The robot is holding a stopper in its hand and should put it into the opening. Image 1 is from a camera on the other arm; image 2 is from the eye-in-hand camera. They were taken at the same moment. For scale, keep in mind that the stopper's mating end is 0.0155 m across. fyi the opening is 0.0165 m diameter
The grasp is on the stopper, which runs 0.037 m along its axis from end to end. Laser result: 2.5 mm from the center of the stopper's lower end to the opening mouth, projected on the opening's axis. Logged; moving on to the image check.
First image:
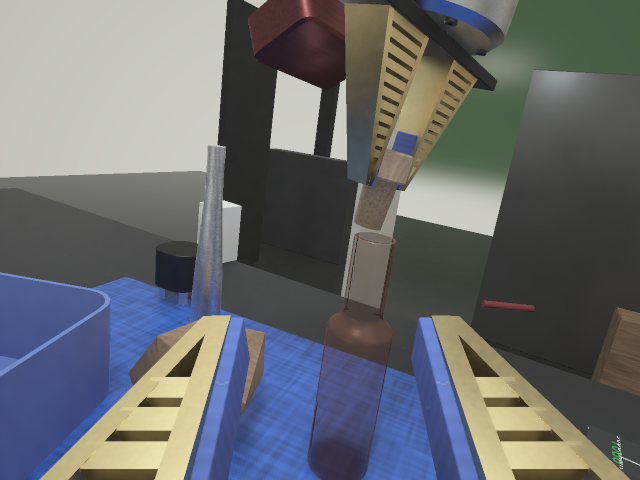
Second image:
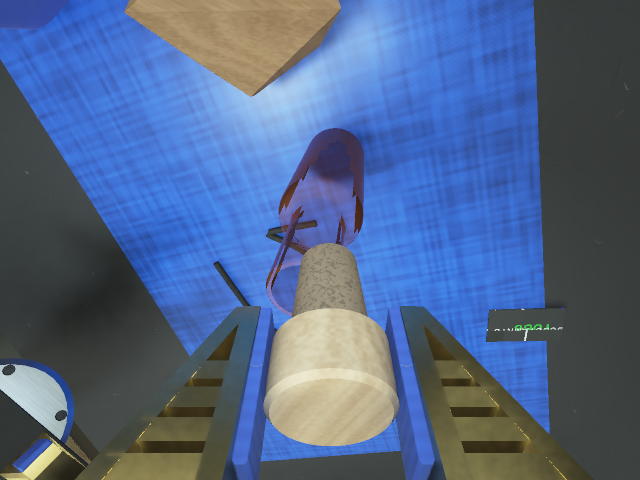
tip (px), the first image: (367, 225)
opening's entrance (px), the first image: (375, 237)
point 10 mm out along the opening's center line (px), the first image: (379, 216)
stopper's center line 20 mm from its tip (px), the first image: (379, 185)
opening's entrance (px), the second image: (301, 291)
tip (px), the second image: (328, 265)
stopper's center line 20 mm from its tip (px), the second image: (329, 330)
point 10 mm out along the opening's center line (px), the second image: (295, 316)
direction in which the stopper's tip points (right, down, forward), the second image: [0.00, -0.57, 0.82]
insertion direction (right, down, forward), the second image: [0.10, -0.48, 0.87]
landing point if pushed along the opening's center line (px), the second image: (329, 260)
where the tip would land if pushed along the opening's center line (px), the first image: (366, 230)

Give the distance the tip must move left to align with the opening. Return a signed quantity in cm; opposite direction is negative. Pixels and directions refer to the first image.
-0.5

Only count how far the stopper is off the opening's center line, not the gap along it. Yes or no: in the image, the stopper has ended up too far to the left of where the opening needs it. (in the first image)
Yes

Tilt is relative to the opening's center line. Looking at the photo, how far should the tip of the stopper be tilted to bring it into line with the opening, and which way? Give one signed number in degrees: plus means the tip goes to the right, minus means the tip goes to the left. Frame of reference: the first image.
8°

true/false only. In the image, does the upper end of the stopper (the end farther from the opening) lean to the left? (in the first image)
false

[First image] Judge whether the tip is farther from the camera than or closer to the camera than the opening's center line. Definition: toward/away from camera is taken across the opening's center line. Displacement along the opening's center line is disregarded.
farther

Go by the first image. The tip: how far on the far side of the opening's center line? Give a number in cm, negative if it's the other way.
1.2

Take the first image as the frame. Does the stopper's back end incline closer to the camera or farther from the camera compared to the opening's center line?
farther

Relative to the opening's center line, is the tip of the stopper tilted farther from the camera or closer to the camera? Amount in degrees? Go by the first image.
2 deg closer
